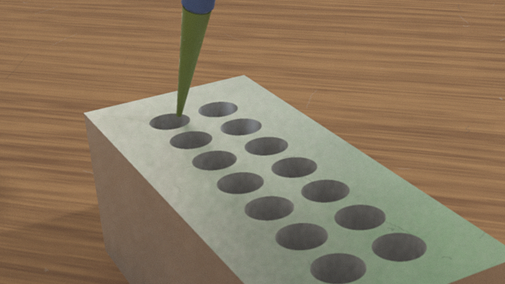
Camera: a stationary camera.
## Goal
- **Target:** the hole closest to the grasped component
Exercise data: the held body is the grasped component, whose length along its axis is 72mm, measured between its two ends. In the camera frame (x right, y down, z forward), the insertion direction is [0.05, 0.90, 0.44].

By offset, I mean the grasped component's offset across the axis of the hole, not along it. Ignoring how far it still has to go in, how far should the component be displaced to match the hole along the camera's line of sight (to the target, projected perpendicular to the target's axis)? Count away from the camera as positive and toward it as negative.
-2.8 mm
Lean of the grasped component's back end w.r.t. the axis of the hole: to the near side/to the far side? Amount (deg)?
near side, 12°
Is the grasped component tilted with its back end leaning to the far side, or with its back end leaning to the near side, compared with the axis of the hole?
near side
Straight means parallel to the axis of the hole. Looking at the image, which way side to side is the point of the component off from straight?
Left
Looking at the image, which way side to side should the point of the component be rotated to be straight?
Right
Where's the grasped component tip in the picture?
[178, 115]
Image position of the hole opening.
[169, 121]
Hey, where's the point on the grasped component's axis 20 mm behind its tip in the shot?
[188, 57]
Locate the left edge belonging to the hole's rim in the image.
[149, 123]
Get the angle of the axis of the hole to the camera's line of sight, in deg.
67°
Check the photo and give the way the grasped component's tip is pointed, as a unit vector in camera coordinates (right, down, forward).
[-0.20, 0.79, 0.58]
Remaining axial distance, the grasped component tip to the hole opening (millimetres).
0.4 mm
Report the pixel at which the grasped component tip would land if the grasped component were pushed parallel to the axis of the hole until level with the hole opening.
[179, 116]
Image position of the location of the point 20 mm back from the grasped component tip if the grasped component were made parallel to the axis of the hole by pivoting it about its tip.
[171, 51]
